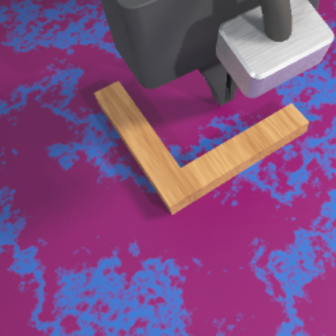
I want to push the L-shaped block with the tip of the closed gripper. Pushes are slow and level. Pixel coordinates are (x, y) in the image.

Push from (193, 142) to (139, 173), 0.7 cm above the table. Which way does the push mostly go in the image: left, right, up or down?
left

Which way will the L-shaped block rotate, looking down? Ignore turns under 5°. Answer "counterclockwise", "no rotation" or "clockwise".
no rotation
